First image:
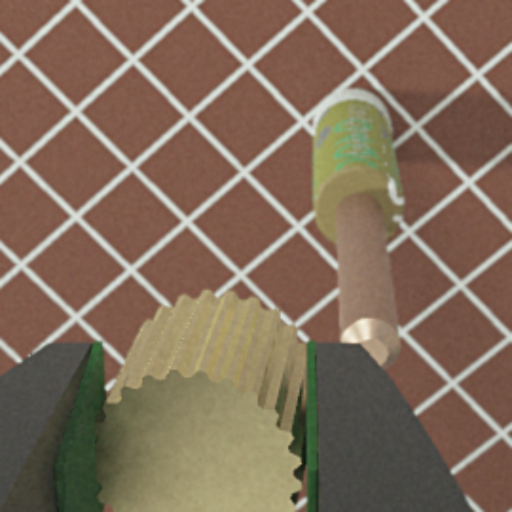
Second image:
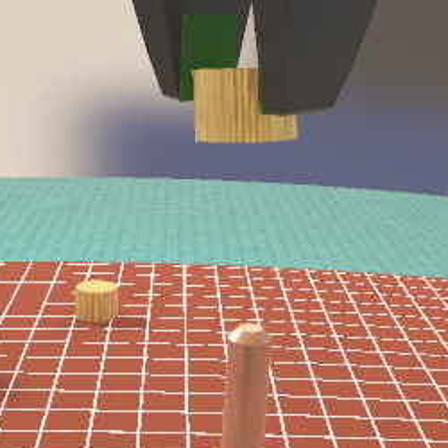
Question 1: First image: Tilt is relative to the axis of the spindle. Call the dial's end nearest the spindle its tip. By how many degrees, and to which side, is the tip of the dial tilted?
6° to the right
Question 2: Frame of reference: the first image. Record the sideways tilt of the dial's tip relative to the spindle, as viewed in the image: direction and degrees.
Right, 6°
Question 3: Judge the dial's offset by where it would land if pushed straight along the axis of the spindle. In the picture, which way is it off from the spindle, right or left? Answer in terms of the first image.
left
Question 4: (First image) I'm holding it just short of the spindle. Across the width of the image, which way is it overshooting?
To the left.
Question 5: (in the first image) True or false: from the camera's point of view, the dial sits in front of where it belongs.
True
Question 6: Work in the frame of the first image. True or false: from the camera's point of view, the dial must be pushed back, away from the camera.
True
